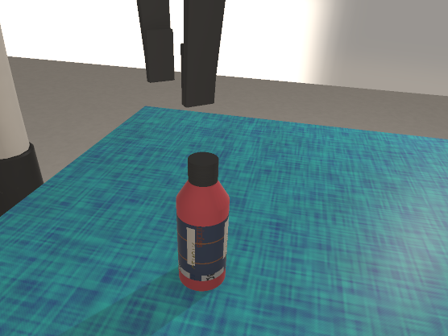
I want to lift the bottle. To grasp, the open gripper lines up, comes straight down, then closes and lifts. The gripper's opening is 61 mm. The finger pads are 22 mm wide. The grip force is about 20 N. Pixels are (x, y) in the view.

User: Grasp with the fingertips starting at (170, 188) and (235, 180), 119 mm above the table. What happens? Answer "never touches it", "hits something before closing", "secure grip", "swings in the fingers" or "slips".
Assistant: secure grip
